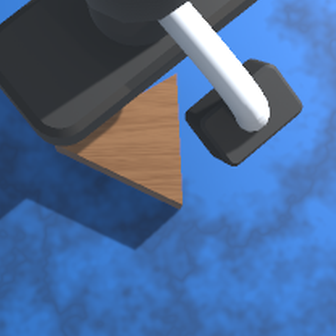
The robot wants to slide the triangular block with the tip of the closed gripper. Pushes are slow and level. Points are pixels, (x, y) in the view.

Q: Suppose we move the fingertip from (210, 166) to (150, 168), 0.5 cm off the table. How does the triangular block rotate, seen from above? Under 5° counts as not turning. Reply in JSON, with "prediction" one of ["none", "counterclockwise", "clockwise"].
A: {"prediction": "clockwise"}
